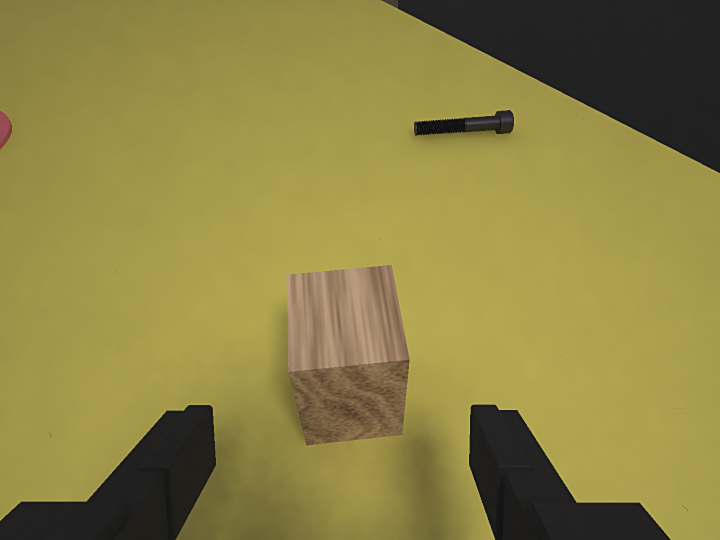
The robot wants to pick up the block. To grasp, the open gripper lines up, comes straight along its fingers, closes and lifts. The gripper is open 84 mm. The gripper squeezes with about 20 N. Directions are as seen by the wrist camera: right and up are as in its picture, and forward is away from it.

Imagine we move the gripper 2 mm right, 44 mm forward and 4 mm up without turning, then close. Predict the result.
It slips out as the fingers close.

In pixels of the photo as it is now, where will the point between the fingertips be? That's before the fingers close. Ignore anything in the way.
(349, 392)

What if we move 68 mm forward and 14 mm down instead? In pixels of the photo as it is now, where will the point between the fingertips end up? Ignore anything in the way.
(346, 420)

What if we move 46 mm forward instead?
(345, 401)

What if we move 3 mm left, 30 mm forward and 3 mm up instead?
(336, 404)

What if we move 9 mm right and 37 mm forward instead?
(368, 406)
